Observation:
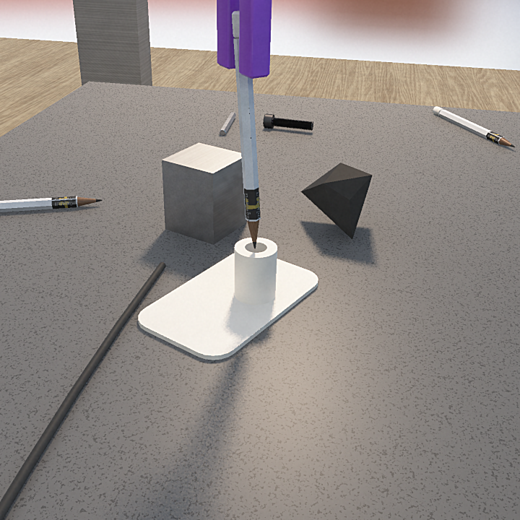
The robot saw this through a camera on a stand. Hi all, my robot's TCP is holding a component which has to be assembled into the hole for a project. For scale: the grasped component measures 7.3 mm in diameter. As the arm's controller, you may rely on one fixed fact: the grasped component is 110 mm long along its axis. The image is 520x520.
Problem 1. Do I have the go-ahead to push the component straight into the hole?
No. Tilt the component's upper end 4° to the right and 4° nearer to the camera, pivoting on its lower end. Move the component 3.1 mm further from the camera. Then slide it straight in.

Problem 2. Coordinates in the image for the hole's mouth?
(256, 247)

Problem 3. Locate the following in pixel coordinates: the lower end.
(254, 248)

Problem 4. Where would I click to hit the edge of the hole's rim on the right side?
(267, 247)

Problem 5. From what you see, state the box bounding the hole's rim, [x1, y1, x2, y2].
[244, 242, 267, 252]

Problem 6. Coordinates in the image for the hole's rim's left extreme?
(244, 247)

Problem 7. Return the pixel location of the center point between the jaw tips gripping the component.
(242, 70)

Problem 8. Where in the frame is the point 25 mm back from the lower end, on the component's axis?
(251, 200)

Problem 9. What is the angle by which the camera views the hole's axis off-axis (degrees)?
62

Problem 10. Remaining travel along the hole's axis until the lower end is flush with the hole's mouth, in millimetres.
1.1 mm

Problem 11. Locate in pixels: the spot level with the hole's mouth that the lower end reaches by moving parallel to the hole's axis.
(254, 250)

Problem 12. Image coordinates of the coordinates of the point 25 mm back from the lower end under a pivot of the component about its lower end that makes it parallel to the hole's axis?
(256, 201)

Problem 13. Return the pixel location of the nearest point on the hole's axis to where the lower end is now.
(256, 245)
